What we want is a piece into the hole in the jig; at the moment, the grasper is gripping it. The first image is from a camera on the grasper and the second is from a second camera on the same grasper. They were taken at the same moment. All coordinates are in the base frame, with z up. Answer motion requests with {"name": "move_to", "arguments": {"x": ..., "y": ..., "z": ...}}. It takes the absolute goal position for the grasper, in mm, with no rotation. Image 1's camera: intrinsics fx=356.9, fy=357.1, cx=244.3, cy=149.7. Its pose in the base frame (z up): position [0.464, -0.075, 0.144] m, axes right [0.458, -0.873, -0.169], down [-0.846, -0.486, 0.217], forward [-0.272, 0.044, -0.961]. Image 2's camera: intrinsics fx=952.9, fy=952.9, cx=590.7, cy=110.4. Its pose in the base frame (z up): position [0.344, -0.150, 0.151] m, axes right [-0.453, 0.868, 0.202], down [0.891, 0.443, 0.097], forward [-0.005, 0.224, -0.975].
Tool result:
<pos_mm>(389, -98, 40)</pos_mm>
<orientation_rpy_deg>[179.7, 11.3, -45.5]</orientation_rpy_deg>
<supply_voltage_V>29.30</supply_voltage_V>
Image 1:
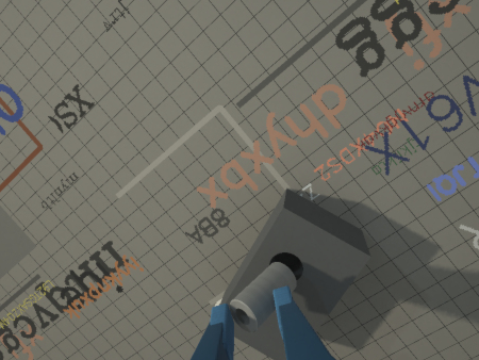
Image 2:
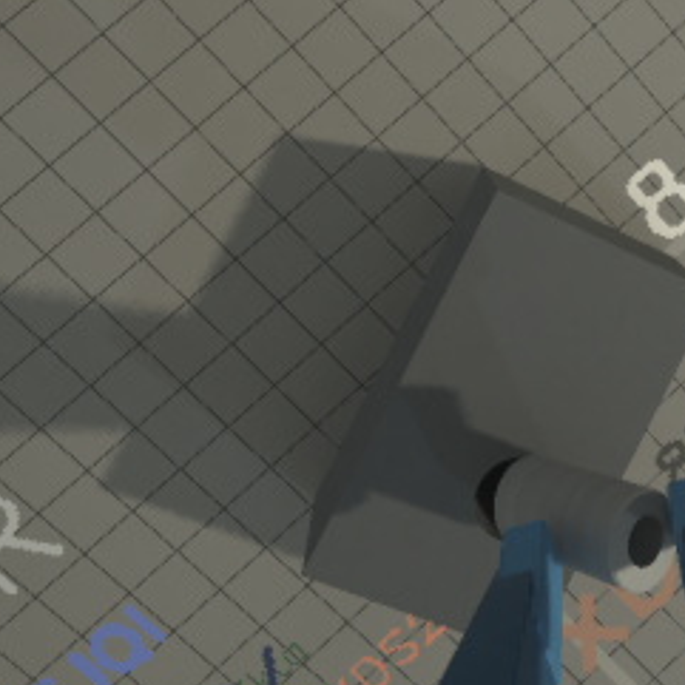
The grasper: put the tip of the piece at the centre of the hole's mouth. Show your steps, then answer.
Now at (389, -98, 40)
Move by (2, 0, -3)
x: 389 + 2 = 391
y: -98 + 0 = -98
z: 40 - 3 = 37
Answer: {"name": "move_to", "arguments": {"x": 391, "y": -98, "z": 37}}
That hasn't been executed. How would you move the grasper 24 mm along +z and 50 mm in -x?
{"name": "move_to", "arguments": {"x": 339, "y": -98, "z": 64}}
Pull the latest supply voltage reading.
29.30 V
